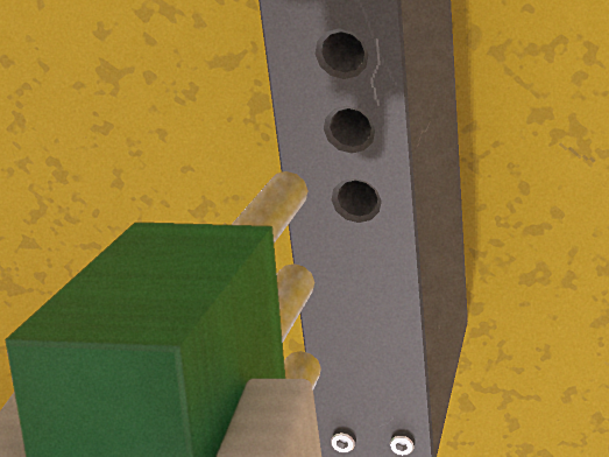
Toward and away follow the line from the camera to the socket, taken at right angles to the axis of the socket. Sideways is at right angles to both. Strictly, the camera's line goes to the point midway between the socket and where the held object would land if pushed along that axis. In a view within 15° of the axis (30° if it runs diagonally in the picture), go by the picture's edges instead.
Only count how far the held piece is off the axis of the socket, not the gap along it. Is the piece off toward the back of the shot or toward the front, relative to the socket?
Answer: Toward the back
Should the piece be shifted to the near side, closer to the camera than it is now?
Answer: Yes
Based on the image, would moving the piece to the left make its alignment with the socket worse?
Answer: No
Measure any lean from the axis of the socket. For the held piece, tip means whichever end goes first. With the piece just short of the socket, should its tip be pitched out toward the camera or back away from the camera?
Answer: Out toward the camera
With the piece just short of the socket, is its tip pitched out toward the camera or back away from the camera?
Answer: Back away from the camera
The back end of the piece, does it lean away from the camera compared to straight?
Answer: No
